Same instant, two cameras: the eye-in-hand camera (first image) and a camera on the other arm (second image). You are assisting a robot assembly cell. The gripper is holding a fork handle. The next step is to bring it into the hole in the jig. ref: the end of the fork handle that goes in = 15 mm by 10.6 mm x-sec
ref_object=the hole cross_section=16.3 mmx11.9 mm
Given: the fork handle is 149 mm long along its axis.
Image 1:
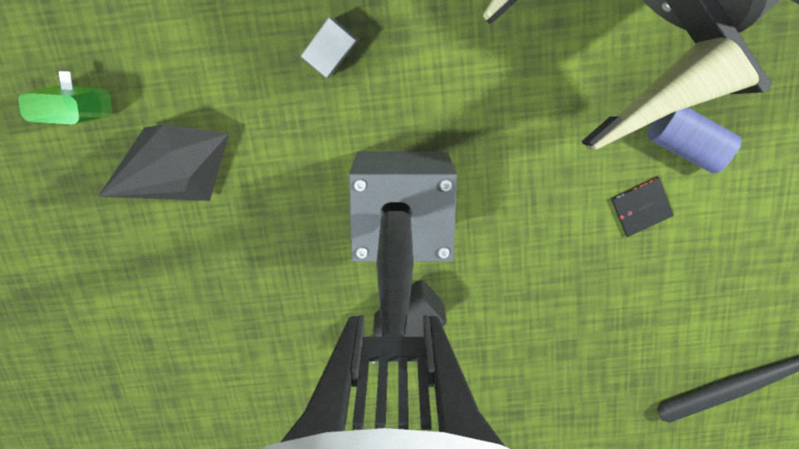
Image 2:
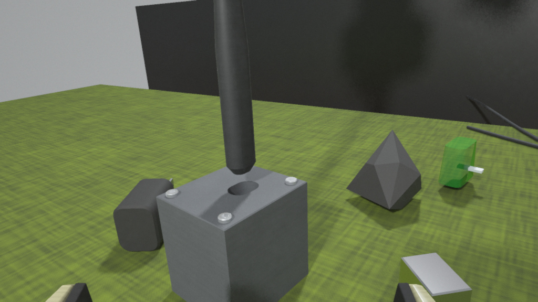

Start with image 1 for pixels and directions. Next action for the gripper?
It's lined up and straight, so push it straight in.
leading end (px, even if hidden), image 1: [395, 218]
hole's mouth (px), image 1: [396, 213]
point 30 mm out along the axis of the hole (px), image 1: [395, 233]
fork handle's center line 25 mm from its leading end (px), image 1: [395, 236]
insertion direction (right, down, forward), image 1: [0.00, -0.34, 0.94]
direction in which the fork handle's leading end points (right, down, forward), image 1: [0.00, -0.34, 0.94]
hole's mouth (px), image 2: [243, 187]
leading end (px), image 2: [241, 171]
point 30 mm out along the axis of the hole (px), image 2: [238, 127]
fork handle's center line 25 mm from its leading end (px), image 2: [237, 119]
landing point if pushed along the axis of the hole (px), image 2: [243, 187]
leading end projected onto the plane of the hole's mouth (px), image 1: [396, 213]
